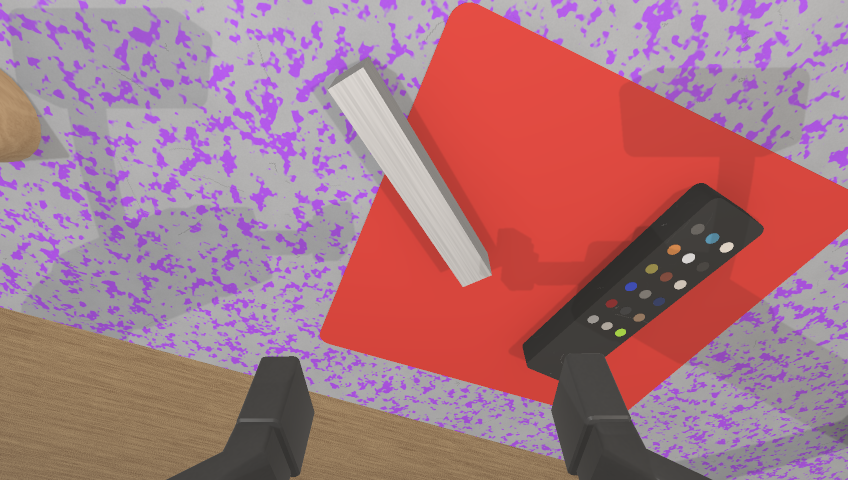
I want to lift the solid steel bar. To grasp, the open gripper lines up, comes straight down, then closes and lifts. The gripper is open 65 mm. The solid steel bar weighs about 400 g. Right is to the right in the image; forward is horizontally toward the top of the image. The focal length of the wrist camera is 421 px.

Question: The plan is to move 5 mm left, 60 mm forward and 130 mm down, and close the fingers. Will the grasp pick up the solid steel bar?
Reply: No

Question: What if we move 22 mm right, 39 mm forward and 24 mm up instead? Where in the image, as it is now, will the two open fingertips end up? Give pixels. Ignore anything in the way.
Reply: (370, 369) and (778, 365)

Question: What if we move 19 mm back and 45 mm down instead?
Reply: (343, 315) and (517, 313)

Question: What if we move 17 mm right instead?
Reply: (372, 386) and (622, 384)

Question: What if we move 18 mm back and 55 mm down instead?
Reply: (347, 295) and (512, 293)
